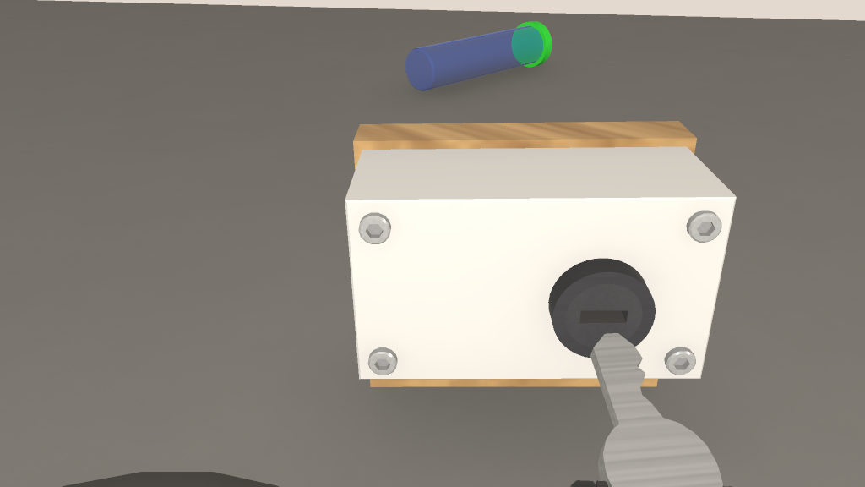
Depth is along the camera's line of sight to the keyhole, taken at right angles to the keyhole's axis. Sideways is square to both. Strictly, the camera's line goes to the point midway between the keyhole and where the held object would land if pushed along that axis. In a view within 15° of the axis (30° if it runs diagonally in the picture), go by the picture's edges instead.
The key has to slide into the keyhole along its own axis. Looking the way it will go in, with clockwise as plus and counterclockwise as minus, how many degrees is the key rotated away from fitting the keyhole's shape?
+3°

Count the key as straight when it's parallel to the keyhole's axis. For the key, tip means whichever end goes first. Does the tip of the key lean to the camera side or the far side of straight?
It leans to the camera side, by 21°.

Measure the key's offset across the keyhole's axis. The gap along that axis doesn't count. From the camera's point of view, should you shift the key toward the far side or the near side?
The near side

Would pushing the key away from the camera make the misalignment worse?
Yes
